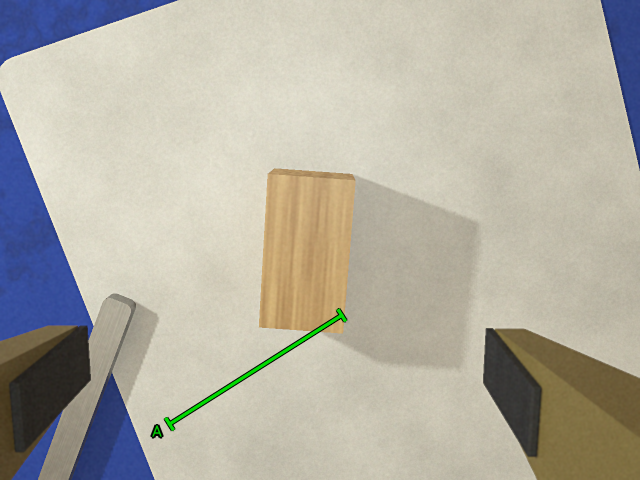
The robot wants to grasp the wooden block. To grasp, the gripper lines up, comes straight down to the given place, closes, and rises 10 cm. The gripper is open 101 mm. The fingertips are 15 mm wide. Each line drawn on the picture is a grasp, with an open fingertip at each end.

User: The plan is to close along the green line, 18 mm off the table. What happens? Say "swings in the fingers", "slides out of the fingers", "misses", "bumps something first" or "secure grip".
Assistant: bumps something first
